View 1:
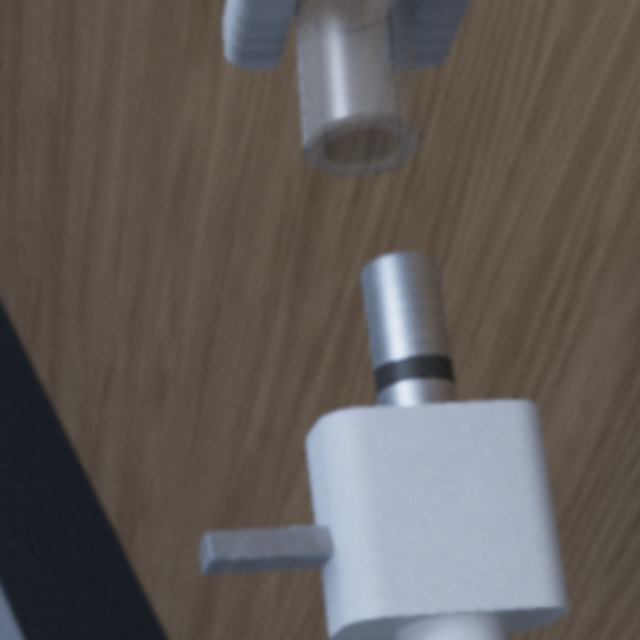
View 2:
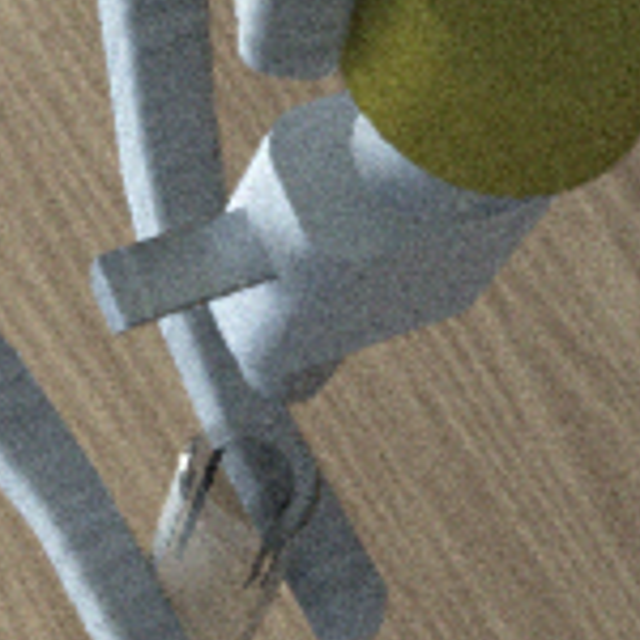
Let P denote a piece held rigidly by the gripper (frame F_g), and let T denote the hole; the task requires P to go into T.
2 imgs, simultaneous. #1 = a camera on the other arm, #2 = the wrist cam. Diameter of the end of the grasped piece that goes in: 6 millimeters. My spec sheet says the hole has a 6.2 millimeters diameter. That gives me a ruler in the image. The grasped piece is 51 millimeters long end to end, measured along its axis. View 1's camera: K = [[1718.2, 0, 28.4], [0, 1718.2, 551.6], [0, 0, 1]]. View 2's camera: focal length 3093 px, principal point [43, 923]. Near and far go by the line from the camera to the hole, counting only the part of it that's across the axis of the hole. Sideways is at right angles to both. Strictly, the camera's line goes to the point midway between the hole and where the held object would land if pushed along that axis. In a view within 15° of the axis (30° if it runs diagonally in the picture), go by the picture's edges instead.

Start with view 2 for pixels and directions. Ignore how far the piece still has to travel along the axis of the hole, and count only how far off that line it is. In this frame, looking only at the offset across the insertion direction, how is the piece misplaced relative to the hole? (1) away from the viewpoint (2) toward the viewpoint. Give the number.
1
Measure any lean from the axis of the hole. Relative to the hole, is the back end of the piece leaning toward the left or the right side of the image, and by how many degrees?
Toward the right side, 6 degrees
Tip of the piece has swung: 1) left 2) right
1
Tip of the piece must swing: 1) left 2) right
2
